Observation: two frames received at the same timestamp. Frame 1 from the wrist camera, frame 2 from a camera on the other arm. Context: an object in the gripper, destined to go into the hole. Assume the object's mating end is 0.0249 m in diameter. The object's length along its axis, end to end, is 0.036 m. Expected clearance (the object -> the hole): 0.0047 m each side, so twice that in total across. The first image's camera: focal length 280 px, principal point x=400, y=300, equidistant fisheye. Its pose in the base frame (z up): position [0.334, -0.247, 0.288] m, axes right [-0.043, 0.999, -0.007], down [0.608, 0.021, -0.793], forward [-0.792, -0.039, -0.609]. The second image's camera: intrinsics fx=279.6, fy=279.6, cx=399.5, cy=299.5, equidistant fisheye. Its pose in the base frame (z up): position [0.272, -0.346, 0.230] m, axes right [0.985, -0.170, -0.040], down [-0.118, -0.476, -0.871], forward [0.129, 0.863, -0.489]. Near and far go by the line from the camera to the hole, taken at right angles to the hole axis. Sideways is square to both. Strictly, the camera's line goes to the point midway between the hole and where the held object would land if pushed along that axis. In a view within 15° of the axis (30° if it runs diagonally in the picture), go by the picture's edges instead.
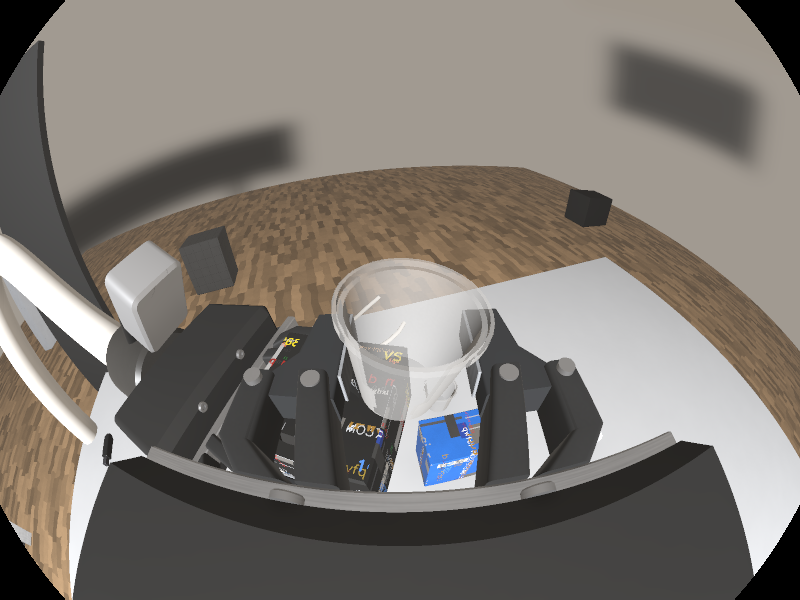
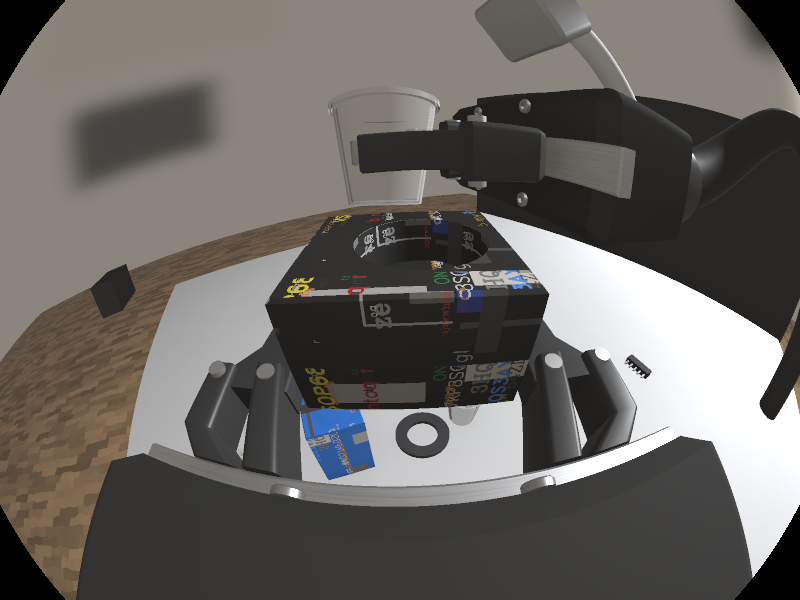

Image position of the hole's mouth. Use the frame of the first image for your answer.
x=309, y=400
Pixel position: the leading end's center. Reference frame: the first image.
x=398, y=385
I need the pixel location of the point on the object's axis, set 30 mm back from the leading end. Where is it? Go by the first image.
x=411, y=320
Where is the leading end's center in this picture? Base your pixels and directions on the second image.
x=385, y=203
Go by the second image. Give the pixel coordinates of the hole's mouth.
x=421, y=238
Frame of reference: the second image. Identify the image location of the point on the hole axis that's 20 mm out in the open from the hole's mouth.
x=419, y=159
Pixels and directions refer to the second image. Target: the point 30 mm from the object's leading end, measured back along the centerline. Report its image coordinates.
x=383, y=119
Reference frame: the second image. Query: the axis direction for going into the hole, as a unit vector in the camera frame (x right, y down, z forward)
[0.04, 0.83, 0.55]
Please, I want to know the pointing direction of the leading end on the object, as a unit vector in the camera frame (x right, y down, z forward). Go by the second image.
[0.01, 0.93, 0.38]
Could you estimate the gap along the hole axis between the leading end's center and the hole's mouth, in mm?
2.6 mm
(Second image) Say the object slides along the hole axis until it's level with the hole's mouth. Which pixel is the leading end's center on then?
x=385, y=211
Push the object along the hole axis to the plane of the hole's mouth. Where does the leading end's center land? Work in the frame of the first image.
x=399, y=390
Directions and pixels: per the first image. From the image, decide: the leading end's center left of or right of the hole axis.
right
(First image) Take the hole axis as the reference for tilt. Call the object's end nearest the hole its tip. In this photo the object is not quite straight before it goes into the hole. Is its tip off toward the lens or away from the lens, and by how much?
Away from the lens, 8°
